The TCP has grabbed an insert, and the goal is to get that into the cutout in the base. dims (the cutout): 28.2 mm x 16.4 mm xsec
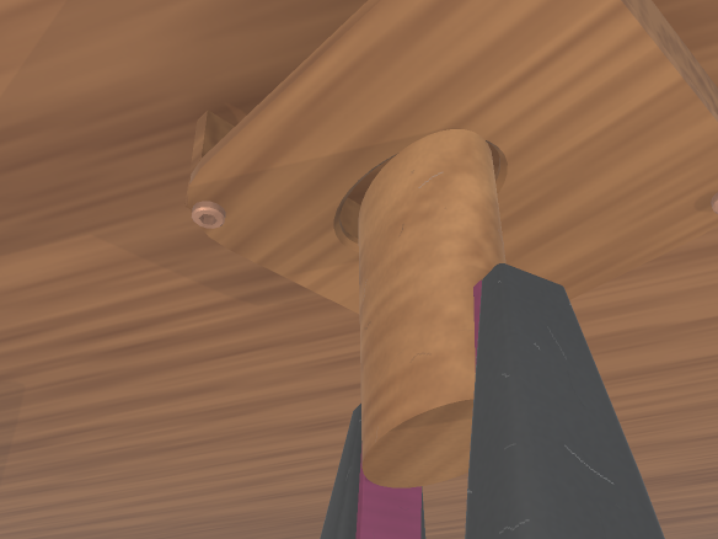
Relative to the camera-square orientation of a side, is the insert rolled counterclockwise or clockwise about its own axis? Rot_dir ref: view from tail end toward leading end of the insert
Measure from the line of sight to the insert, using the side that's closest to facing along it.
Clockwise

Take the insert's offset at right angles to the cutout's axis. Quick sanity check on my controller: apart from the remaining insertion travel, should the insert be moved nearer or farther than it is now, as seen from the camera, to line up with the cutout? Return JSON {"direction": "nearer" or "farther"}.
{"direction": "farther"}

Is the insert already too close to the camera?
Yes

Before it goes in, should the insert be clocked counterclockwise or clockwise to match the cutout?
clockwise

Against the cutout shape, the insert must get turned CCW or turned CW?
CW

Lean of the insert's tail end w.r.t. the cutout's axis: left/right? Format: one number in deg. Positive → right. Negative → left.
1

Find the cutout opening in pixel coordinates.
(417, 201)

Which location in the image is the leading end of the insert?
(422, 198)

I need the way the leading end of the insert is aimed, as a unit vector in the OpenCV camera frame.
[-0.07, -0.88, 0.47]

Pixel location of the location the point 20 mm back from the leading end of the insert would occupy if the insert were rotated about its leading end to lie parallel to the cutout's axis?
(428, 317)

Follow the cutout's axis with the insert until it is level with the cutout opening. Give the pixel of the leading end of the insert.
(422, 196)
